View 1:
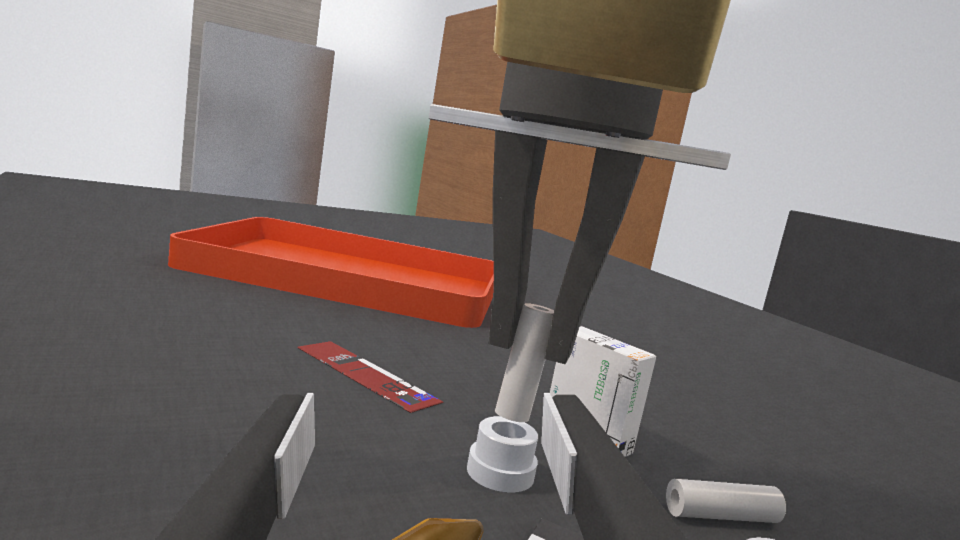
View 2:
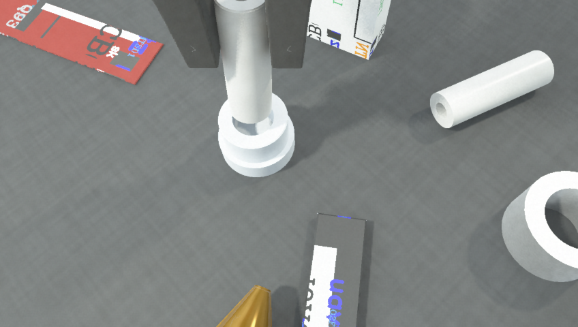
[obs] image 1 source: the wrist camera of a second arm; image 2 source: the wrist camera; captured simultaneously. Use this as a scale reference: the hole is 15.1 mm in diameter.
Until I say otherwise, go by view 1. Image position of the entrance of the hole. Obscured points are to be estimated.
(508, 429)
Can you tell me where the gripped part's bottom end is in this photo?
(512, 414)
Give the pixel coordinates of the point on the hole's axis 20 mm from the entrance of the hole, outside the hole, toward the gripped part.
(517, 385)
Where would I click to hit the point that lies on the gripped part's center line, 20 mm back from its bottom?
(524, 369)
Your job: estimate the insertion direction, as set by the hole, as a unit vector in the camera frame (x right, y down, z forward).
[-0.17, 0.97, 0.20]
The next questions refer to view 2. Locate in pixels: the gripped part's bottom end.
(250, 106)
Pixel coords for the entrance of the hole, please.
(252, 117)
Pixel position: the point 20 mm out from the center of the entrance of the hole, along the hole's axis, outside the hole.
(246, 84)
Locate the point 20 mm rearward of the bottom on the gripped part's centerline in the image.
(247, 65)
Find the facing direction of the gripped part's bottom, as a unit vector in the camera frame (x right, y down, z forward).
[-0.02, 0.51, 0.86]
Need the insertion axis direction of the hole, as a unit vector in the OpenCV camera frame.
[0.03, 0.43, 0.90]
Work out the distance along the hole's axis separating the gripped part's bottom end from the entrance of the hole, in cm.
0.68
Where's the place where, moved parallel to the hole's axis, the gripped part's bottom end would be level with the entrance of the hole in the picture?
(252, 116)
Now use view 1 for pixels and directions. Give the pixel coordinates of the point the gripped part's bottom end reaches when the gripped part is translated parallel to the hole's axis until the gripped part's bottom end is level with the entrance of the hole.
(509, 429)
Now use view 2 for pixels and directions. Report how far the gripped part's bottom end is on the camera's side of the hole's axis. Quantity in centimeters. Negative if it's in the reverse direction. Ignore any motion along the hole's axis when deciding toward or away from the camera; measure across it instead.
-0.02
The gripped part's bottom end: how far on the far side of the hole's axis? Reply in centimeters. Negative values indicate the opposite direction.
0.02
